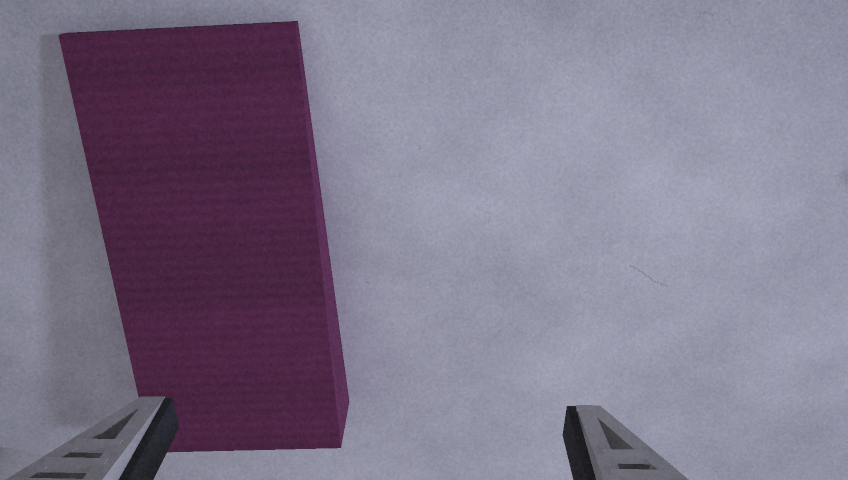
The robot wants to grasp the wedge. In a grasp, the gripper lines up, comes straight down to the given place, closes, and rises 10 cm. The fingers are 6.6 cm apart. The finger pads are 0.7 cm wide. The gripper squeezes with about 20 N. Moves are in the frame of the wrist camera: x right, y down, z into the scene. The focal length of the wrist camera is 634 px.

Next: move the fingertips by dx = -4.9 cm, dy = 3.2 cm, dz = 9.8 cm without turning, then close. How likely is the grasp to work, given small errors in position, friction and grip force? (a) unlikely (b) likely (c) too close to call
a
